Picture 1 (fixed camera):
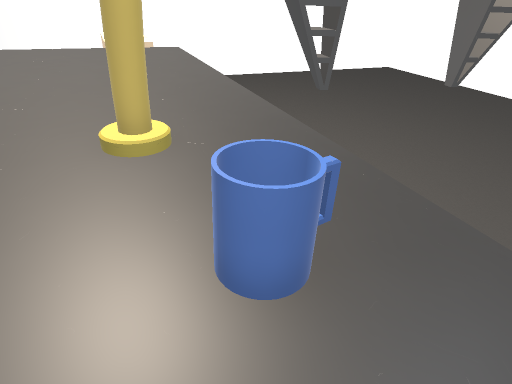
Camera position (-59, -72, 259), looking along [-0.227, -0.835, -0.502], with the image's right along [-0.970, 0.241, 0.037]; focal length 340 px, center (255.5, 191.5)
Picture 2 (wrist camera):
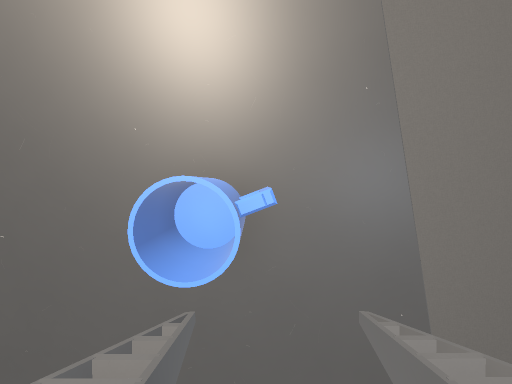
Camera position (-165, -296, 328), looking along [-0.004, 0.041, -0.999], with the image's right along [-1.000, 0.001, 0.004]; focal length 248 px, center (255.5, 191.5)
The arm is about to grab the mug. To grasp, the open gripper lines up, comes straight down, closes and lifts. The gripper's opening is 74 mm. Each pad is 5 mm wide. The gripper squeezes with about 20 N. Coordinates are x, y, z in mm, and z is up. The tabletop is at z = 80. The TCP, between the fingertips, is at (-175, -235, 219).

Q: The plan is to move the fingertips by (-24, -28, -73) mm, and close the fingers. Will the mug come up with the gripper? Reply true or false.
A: false

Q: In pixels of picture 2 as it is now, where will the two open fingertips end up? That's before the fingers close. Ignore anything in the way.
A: (251, 226) and (350, 226)

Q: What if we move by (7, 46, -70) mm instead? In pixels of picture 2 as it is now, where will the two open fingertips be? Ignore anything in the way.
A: (208, 326) and (308, 326)

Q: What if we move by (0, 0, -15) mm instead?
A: (202, 301) and (346, 300)

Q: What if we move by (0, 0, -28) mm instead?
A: (207, 290) and (338, 289)

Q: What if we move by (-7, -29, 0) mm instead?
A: (210, 253) and (375, 253)

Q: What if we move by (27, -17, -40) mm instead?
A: (165, 253) and (287, 253)

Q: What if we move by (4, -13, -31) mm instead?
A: (201, 266) and (330, 266)
